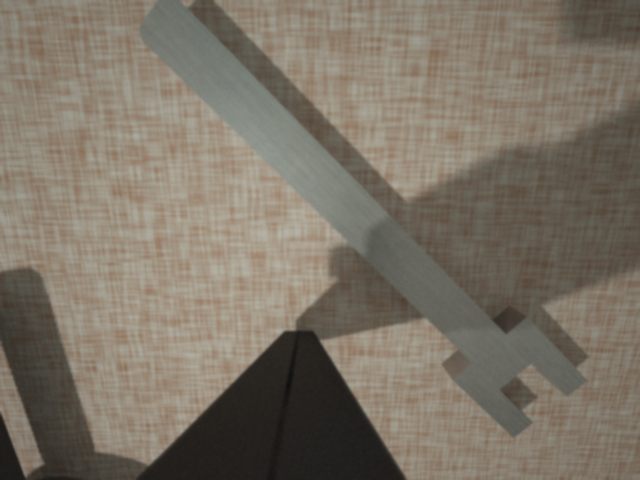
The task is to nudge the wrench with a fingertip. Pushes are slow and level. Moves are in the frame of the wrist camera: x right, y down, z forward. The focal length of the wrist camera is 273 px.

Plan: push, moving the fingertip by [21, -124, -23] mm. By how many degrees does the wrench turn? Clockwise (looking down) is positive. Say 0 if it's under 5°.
24
